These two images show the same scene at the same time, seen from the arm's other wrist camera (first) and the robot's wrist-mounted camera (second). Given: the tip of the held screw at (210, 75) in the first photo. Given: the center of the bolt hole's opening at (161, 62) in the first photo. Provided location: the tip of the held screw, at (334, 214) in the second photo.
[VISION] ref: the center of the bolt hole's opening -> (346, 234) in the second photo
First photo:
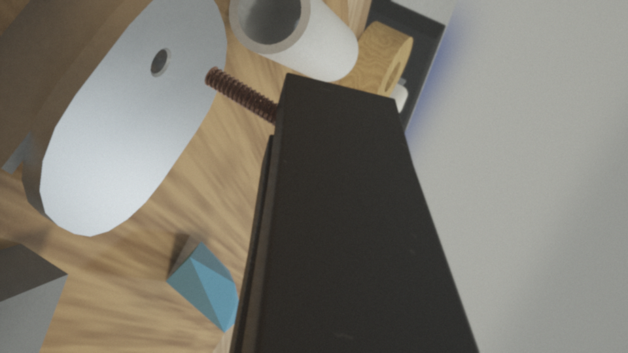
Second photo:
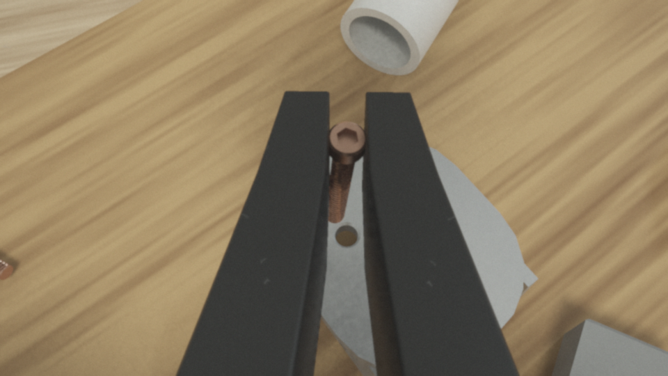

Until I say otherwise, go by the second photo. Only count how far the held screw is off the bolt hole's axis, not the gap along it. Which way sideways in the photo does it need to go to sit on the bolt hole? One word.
right
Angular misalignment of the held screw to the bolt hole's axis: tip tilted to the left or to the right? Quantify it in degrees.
4° left
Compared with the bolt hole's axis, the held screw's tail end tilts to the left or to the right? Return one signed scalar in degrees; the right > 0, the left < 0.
+4
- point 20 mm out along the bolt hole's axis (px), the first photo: (250, 109)
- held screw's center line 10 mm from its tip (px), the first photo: (255, 102)
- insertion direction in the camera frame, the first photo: [-0.86, -0.46, 0.21]
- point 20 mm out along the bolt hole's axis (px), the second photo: (348, 195)
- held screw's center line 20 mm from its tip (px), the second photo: (342, 170)
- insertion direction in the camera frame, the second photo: [0.00, 0.43, 0.90]
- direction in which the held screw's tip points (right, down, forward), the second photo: [-0.06, 0.43, 0.90]
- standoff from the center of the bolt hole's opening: 11 mm
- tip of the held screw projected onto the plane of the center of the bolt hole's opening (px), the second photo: (334, 234)
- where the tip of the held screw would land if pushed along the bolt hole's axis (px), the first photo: (162, 50)
